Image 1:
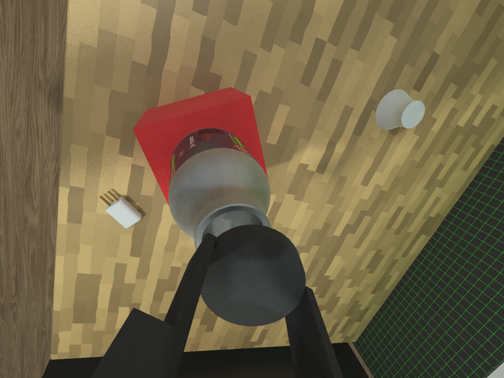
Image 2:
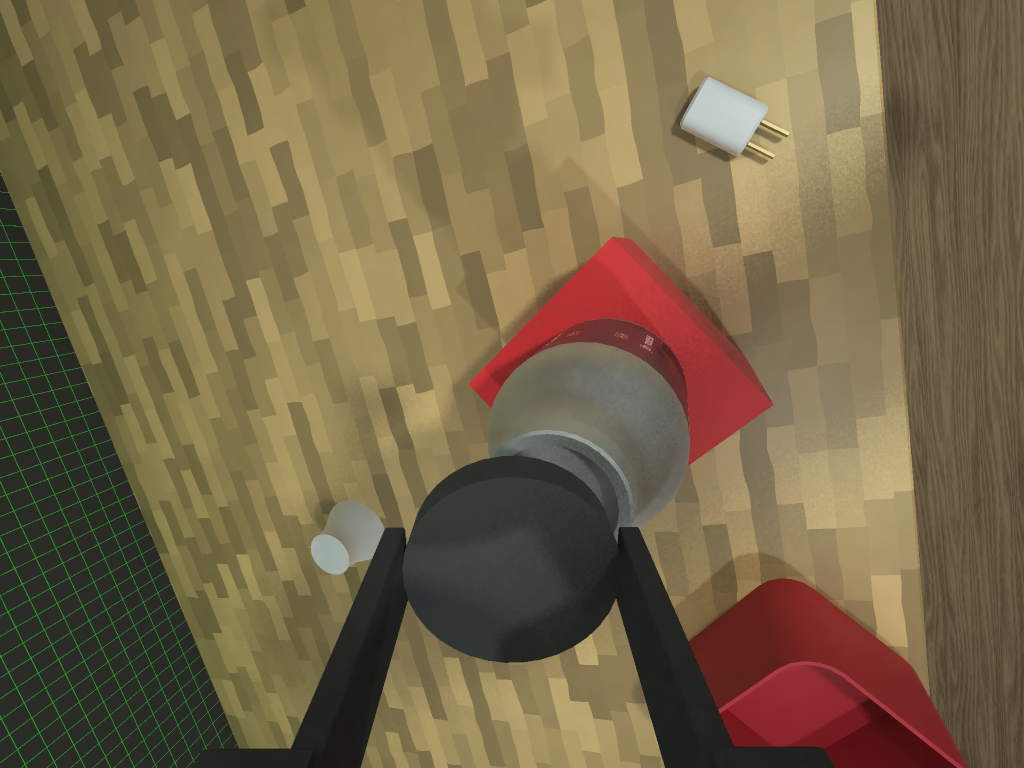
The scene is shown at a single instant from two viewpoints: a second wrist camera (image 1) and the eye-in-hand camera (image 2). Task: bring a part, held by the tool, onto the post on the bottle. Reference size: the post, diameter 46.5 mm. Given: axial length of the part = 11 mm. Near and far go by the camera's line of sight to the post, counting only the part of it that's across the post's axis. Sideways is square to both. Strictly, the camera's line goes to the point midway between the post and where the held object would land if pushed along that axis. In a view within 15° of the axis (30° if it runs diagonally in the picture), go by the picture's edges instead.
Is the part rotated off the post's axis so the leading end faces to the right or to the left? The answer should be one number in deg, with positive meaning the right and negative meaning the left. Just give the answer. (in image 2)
-17

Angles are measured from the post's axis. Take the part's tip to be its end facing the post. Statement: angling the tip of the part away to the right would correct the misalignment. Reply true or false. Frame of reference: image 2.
true

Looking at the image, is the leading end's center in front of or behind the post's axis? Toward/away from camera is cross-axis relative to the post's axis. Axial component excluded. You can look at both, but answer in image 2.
Behind

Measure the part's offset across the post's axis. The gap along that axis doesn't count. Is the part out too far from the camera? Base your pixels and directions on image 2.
Yes
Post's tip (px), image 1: (234, 238)
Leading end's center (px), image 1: (251, 269)
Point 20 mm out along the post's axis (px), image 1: (241, 261)
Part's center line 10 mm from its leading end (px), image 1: (251, 281)
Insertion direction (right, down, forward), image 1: [-0.26, -0.44, 0.86]
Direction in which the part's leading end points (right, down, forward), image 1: [0.00, -0.29, 0.96]
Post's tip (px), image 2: (554, 504)
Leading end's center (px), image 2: (511, 546)
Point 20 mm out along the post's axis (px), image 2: (536, 541)
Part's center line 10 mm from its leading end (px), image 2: (512, 572)
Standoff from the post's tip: 24 mm
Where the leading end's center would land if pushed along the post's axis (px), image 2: (536, 502)
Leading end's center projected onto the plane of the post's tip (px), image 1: (241, 240)

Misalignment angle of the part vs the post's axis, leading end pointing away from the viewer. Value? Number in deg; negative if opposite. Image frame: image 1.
14

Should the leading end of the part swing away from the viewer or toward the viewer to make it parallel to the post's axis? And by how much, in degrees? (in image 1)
14 degrees toward
